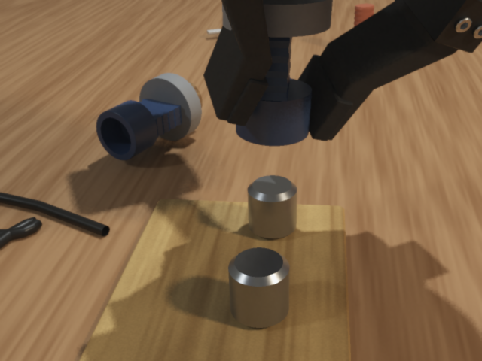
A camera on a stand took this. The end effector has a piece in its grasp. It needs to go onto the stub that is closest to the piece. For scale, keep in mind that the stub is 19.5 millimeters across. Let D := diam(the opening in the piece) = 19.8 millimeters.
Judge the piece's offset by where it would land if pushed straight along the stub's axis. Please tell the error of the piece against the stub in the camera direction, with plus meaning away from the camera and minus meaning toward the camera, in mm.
-5.0 mm
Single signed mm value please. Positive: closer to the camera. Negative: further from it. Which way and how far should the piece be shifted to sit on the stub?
-5.0
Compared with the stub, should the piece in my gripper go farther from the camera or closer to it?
It should go farther from the camera.
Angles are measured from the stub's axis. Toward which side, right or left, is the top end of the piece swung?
right
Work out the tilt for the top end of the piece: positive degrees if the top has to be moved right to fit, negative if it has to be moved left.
-2°
